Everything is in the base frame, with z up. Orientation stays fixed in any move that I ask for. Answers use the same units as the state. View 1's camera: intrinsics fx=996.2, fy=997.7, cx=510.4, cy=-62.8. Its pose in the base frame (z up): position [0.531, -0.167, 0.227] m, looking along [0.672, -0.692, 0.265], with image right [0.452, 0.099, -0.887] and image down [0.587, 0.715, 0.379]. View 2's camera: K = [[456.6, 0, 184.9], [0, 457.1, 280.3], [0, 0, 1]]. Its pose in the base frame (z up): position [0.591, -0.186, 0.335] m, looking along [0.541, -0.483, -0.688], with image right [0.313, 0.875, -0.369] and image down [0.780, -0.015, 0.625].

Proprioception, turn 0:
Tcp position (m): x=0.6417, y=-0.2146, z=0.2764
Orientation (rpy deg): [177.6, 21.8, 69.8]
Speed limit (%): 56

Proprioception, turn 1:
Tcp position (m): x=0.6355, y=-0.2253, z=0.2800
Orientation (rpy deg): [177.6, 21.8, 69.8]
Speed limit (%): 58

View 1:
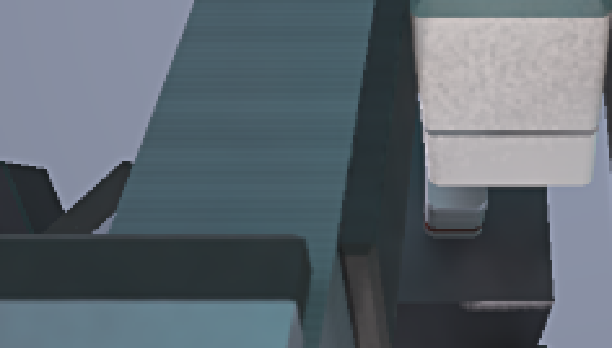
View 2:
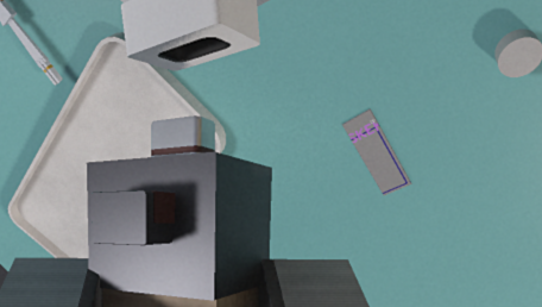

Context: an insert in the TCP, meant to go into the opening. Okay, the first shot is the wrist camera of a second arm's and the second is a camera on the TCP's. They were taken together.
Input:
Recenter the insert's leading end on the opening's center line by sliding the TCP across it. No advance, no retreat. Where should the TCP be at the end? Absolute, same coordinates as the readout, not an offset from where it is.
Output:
x=0.6380, y=-0.2247, z=0.2751
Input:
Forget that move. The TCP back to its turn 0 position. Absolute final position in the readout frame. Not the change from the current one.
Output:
x=0.6417, y=-0.2146, z=0.2764
